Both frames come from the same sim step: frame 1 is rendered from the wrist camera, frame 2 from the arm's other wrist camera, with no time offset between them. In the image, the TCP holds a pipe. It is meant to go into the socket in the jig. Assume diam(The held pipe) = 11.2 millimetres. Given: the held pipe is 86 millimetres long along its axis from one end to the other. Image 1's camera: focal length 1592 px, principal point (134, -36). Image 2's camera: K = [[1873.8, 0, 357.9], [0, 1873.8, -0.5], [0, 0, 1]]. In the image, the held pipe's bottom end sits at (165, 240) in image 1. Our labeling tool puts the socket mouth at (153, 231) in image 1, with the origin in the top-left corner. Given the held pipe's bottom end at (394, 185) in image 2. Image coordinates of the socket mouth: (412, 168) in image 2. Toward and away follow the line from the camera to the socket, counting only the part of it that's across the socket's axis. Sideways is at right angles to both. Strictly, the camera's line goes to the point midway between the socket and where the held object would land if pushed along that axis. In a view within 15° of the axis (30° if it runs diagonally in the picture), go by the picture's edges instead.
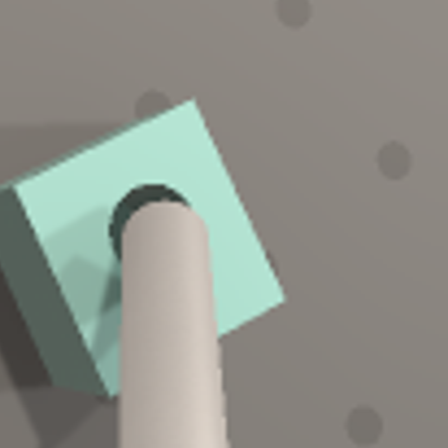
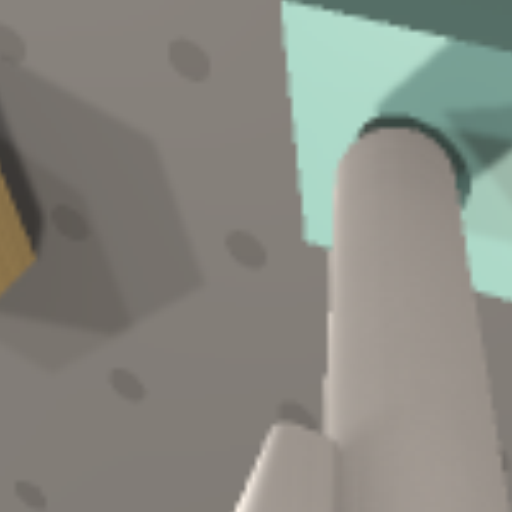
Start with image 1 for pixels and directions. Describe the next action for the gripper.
Swing the pipe's tail end 28° up in the image and 21° away from the camera, pivoting on its leading end. Shift the pipe 1 mm up in the image. Then guide it straight in.

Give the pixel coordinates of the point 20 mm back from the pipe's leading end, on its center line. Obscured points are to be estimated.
(168, 324)

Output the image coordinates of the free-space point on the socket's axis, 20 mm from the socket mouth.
(205, 224)

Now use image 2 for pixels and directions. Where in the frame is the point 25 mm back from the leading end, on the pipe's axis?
(400, 284)

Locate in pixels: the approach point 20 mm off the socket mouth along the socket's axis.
(310, 300)

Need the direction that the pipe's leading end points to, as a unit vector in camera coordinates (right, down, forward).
[0.00, -0.21, 0.98]

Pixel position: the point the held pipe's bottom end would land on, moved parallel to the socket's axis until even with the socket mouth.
(415, 158)

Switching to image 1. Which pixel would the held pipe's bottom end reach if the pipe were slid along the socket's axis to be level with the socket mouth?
(155, 241)
